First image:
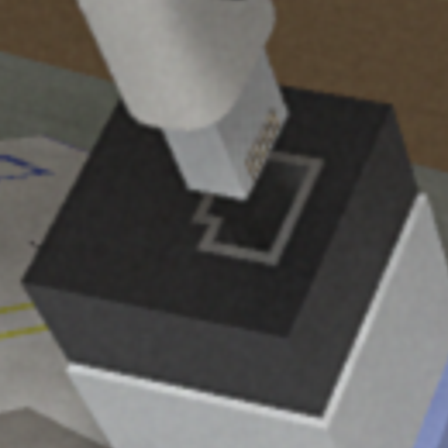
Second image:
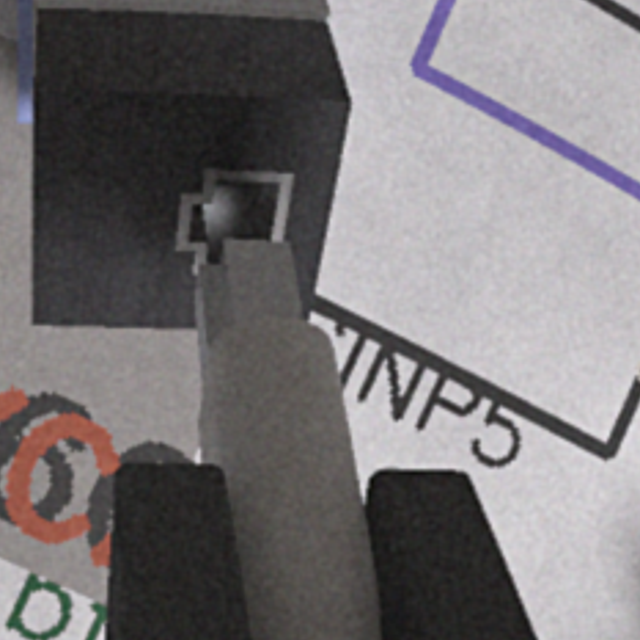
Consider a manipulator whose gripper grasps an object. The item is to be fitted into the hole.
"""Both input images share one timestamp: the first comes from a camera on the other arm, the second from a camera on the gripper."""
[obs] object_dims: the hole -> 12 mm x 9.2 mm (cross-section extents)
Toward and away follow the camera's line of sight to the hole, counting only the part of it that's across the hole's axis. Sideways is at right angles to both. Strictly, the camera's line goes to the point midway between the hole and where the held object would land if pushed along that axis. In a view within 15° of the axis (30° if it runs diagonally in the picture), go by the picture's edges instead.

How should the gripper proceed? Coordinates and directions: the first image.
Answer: It's lined up and straight, so guide it straight in.
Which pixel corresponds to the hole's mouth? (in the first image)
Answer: (261, 204)
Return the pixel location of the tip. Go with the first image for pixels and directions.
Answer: (239, 152)
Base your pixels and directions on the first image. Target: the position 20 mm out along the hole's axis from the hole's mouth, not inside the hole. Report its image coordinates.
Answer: (214, 88)
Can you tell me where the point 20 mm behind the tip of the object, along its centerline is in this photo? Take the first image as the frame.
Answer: (189, 27)
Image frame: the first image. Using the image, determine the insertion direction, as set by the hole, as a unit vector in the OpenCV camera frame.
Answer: [0.14, 0.58, 0.80]
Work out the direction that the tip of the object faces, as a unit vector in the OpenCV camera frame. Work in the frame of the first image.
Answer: [0.13, 0.59, 0.80]
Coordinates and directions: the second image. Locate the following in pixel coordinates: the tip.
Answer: (249, 282)
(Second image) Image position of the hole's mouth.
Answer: (242, 225)
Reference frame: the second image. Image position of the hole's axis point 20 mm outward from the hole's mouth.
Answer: (260, 354)
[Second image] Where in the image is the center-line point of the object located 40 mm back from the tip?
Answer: (291, 605)
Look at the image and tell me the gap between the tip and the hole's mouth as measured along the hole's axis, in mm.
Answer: 9.4 mm
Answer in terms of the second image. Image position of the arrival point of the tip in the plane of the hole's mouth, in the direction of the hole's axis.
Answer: (241, 225)
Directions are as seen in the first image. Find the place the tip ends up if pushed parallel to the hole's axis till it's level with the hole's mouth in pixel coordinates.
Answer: (260, 204)
